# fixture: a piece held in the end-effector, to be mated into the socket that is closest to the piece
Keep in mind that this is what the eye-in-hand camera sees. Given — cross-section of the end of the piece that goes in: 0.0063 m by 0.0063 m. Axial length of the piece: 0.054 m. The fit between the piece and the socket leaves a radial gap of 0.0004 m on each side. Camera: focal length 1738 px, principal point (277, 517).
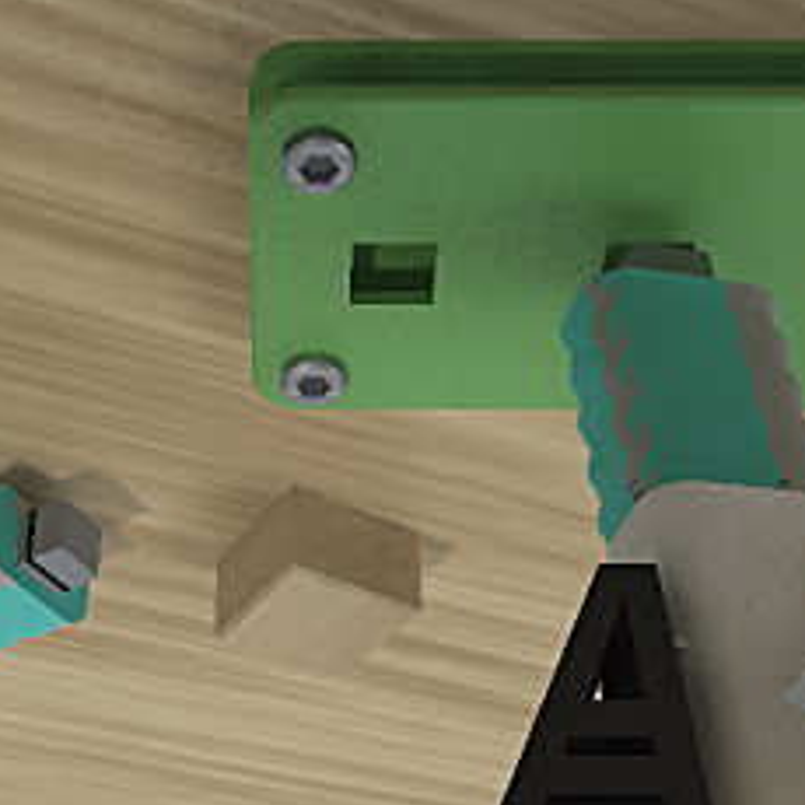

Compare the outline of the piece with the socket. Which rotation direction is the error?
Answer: Clockwise

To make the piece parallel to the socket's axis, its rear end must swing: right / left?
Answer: left

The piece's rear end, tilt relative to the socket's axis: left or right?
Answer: right

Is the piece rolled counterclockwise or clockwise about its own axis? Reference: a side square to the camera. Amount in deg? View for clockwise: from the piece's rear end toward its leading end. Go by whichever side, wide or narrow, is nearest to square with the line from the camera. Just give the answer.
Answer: clockwise, 33°

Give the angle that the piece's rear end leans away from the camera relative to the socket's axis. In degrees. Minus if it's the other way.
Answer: 1

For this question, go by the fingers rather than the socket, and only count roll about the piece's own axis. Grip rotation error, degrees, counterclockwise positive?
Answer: -13°

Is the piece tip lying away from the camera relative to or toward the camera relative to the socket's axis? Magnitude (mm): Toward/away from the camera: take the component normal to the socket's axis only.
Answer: toward, 3 mm

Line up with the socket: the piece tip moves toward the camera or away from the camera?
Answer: away
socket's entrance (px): (644, 274)
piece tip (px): (655, 272)
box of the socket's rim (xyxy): [595, 243, 695, 304]
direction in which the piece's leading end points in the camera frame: [-0.05, -0.80, 0.60]
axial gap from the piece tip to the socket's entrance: 3 mm
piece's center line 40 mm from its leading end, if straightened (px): (732, 694)
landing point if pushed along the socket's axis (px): (651, 247)
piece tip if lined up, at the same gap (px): (648, 299)
